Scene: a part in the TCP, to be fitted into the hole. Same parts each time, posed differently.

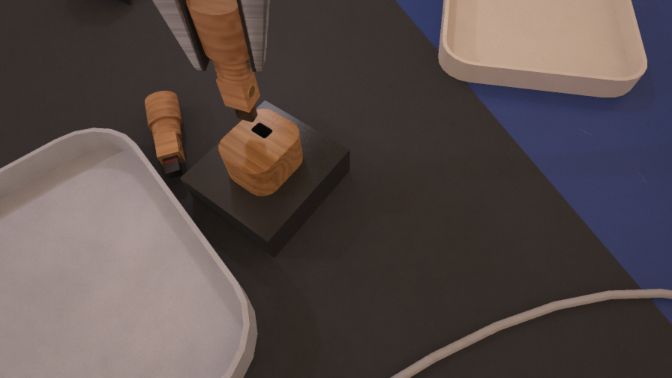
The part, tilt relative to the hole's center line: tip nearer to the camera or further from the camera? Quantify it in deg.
0 degrees
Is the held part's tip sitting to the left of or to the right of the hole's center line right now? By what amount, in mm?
4 mm left
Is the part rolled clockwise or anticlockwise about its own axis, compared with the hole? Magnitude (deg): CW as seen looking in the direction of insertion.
16 degrees anticlockwise
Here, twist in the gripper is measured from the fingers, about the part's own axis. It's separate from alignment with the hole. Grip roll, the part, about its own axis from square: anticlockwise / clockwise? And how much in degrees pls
18 degrees clockwise
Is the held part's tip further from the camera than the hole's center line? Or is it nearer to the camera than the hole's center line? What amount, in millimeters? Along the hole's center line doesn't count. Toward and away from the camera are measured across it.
2 mm further

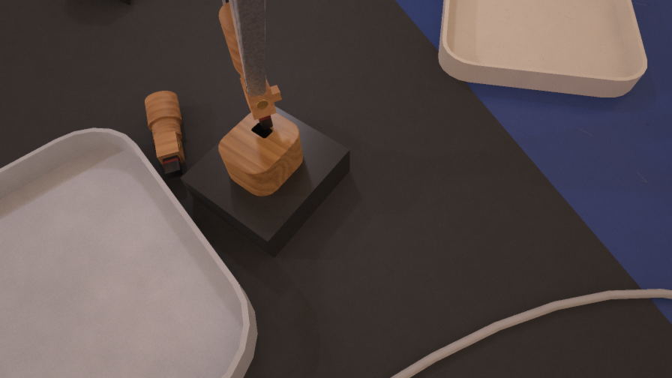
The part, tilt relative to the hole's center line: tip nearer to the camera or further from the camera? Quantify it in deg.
0 degrees
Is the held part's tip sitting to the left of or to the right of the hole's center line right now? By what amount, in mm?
3 mm right
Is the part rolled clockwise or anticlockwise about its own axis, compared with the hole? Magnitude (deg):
31 degrees clockwise
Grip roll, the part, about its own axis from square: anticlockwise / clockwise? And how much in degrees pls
3 degrees anticlockwise
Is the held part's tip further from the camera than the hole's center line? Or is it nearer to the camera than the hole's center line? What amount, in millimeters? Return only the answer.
3 mm further

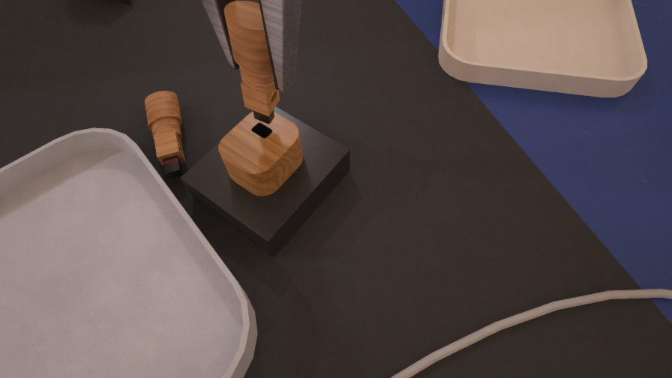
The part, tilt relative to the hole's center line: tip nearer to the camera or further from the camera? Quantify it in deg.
5 degrees further
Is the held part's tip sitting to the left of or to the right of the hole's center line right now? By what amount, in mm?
3 mm right
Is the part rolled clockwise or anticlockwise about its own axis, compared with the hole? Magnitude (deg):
14 degrees anticlockwise
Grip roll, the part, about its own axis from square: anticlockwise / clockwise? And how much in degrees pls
14 degrees anticlockwise
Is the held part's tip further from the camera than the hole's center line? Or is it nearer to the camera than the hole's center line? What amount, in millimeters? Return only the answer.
2 mm further

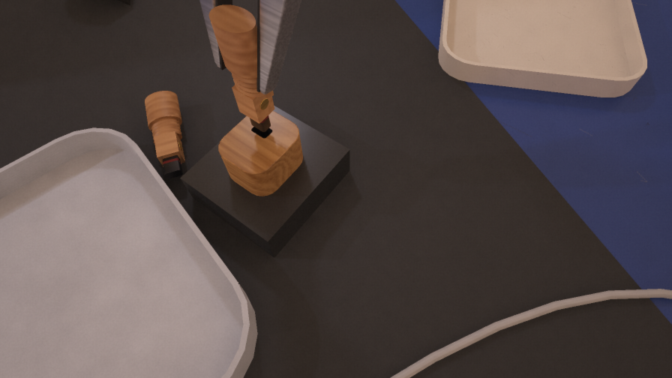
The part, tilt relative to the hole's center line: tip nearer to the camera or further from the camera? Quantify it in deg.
0 degrees
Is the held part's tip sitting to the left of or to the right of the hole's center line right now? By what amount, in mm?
0 mm
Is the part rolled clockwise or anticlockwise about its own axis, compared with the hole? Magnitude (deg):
0 degrees
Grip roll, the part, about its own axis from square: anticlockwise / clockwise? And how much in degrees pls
0 degrees
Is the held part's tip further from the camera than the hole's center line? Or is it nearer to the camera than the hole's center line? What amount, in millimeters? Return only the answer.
0 mm

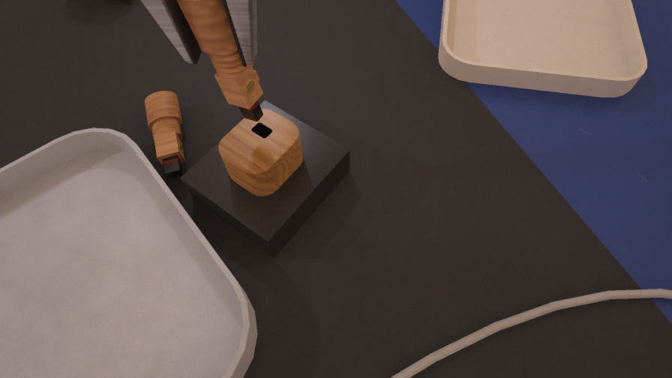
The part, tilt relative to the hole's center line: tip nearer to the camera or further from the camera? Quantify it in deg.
9 degrees nearer
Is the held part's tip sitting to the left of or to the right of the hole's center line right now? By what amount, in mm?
2 mm left
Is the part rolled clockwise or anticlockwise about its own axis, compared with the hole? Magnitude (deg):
9 degrees anticlockwise
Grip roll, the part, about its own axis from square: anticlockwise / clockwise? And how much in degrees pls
21 degrees clockwise
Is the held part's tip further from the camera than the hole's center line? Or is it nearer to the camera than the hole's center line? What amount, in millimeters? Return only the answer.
1 mm nearer

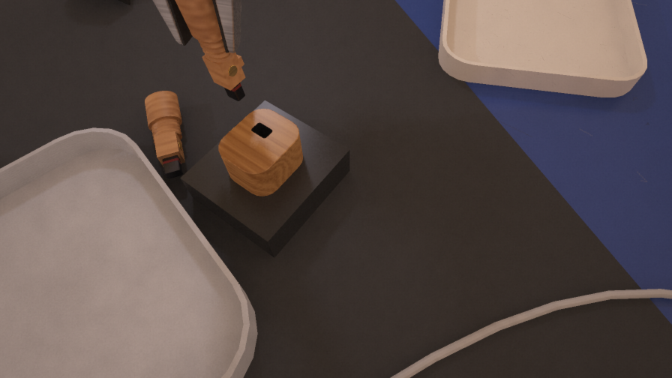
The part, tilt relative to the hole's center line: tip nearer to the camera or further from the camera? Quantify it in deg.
5 degrees nearer
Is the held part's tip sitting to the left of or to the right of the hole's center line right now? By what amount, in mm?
7 mm left
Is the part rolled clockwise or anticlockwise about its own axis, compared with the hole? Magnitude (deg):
1 degree clockwise
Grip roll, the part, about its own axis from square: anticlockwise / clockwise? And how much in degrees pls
22 degrees clockwise
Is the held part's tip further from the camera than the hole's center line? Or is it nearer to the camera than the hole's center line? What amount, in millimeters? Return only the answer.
25 mm further

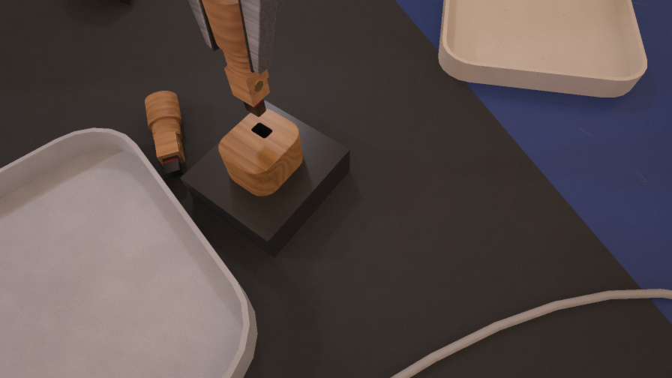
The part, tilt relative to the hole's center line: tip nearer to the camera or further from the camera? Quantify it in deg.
0 degrees
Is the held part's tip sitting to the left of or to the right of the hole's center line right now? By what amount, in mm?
0 mm
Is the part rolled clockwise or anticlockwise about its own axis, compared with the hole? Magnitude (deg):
0 degrees
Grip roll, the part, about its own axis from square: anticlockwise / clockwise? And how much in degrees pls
0 degrees
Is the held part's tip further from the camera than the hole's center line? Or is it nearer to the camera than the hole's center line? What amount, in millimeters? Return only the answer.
0 mm

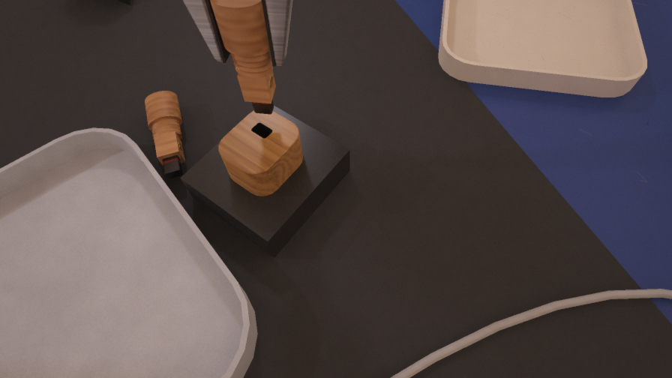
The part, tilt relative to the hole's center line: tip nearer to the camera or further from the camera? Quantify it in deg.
0 degrees
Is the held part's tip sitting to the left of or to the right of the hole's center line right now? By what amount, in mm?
3 mm right
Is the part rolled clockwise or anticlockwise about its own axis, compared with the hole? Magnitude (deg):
29 degrees anticlockwise
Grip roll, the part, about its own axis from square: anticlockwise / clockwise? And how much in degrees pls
0 degrees
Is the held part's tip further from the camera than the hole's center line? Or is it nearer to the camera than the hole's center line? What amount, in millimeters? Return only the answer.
4 mm further
